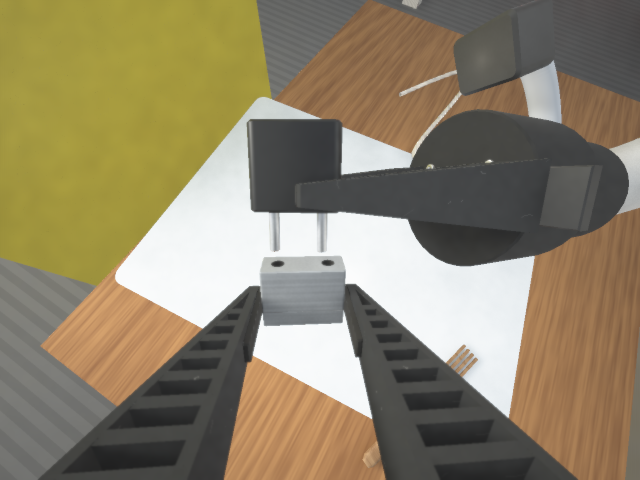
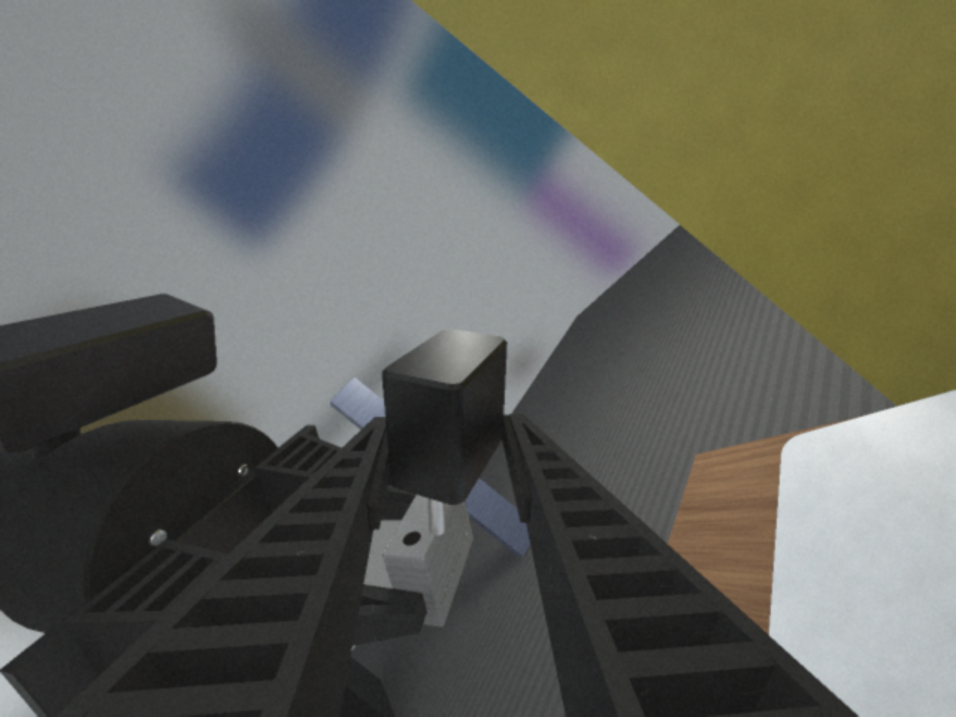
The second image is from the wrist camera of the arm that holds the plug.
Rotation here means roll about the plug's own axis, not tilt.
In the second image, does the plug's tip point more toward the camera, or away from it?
Away

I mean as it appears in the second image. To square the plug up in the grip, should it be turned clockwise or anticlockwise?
Anticlockwise

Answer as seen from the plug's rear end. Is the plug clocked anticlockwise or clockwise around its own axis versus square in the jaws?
Clockwise
